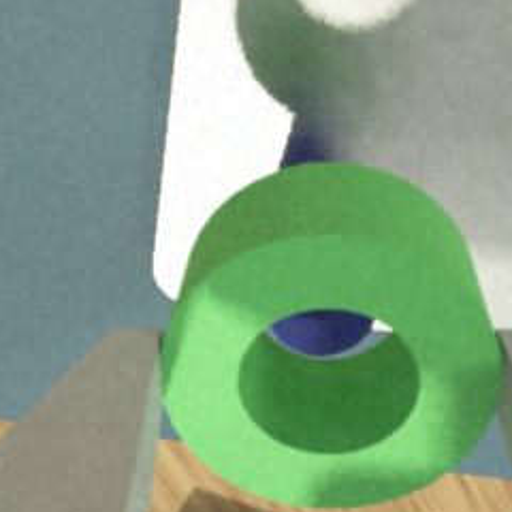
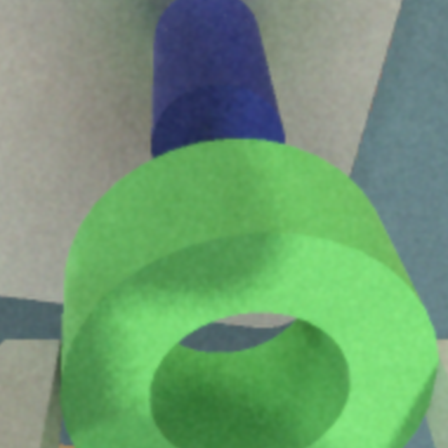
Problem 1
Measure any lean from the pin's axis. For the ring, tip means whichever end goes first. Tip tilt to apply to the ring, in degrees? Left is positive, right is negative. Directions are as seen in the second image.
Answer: -4°
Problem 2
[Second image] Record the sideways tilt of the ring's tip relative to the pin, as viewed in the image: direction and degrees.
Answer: Left, 4°
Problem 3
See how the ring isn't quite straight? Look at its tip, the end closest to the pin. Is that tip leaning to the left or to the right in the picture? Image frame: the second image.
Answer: Left
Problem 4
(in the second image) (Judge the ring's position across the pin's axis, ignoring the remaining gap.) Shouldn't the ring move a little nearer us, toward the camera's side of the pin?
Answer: Yes
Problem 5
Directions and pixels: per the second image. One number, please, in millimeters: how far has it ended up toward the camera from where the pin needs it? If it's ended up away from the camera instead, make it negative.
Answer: -11.3 mm
